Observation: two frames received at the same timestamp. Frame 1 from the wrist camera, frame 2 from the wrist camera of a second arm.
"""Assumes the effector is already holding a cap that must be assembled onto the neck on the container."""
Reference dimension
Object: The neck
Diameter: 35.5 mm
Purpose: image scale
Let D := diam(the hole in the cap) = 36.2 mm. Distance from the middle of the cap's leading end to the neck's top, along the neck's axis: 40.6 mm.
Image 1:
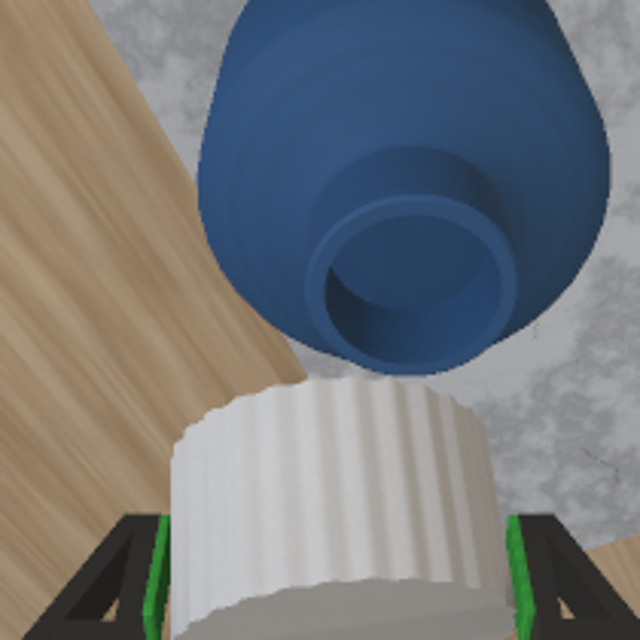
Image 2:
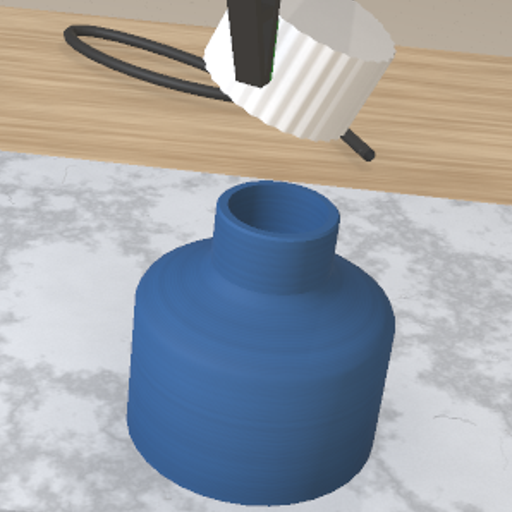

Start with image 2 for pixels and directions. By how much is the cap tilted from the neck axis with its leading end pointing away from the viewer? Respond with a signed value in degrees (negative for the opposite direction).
3
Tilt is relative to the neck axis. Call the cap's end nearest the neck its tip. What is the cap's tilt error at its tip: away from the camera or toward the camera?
The tip is off by 3° away from the camera.
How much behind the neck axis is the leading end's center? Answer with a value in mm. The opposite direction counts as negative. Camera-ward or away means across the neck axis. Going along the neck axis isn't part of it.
-12
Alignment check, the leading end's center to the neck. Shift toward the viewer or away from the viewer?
Away
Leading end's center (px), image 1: (330, 459)
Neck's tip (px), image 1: (413, 293)
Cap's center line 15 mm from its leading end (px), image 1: (339, 565)
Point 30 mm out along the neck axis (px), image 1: (424, 408)
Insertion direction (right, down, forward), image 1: [-0.02, -0.60, 0.80]
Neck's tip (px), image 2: (278, 208)
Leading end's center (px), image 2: (276, 89)
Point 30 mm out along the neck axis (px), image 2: (291, 111)
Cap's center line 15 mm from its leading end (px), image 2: (304, 42)
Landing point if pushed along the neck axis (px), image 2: (259, 226)
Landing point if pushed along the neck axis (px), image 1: (332, 293)
